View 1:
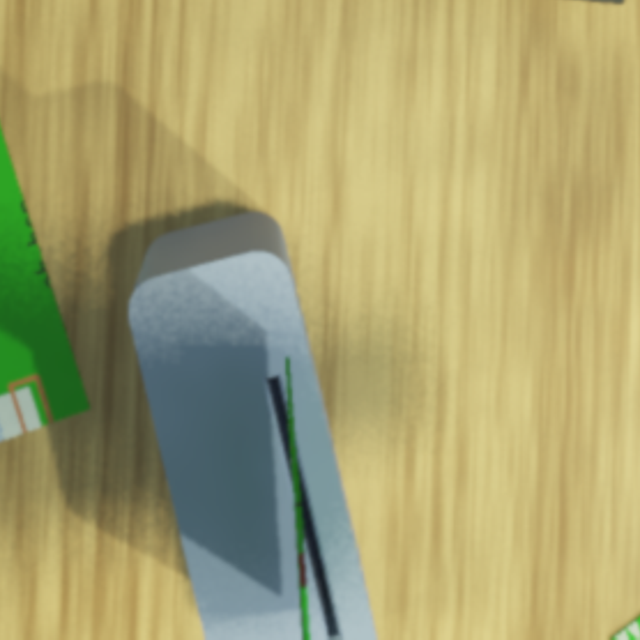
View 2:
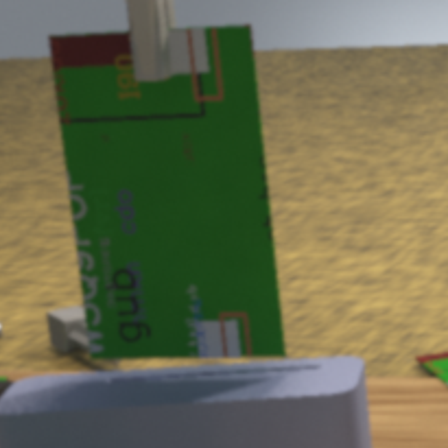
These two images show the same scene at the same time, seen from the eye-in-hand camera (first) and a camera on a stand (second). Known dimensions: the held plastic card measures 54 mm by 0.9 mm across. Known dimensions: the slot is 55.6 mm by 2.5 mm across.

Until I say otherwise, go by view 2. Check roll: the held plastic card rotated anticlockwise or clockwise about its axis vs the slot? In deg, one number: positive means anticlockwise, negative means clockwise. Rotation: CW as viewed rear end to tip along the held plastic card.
-10
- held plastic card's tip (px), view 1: (294, 488)
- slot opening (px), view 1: (303, 508)
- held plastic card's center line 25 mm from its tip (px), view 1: (299, 552)
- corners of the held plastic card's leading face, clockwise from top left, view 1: (285, 362), (289, 362), (304, 615), (300, 615)
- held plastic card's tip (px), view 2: (187, 358)
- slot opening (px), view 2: (213, 373)
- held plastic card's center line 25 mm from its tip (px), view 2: (176, 265)
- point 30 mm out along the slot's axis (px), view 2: (201, 261)
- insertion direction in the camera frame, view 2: [0.08, 0.97, 0.24]
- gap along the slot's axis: 4.7 mm
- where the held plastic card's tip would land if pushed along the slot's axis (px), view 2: (189, 375)
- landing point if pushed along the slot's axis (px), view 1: (293, 478)
